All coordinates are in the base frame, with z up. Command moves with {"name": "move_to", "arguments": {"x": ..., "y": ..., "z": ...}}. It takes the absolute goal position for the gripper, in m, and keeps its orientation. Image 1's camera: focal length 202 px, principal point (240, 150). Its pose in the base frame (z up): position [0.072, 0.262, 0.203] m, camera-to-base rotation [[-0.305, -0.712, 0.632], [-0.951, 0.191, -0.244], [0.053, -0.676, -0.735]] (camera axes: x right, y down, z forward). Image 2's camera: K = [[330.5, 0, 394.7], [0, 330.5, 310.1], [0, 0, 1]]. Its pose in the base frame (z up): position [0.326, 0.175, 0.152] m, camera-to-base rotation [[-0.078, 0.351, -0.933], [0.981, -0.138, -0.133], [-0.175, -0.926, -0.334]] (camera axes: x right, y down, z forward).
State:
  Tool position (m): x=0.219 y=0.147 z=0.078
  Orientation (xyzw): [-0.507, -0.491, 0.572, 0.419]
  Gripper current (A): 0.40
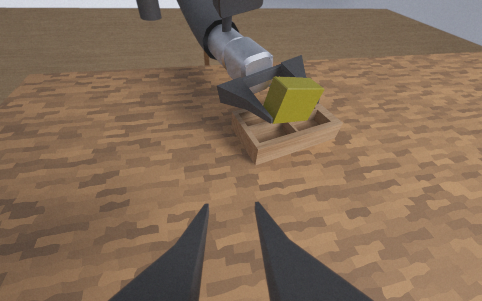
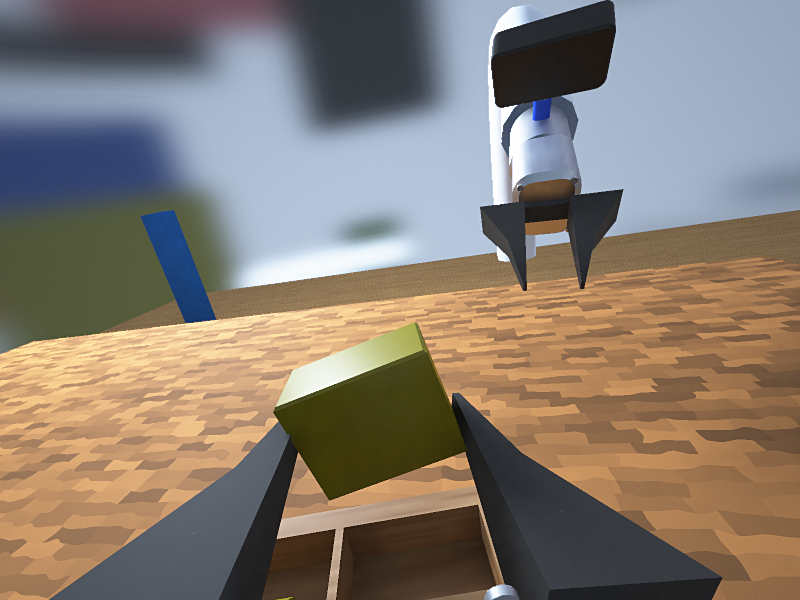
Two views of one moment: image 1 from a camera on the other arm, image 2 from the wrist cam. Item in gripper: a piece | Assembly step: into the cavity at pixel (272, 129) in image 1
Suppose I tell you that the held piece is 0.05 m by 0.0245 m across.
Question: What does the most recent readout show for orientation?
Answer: [-0.507, -0.491, 0.572, 0.419]
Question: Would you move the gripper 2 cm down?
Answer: {"name": "move_to", "arguments": {"x": 0.219, "y": 0.147, "z": 0.058}}
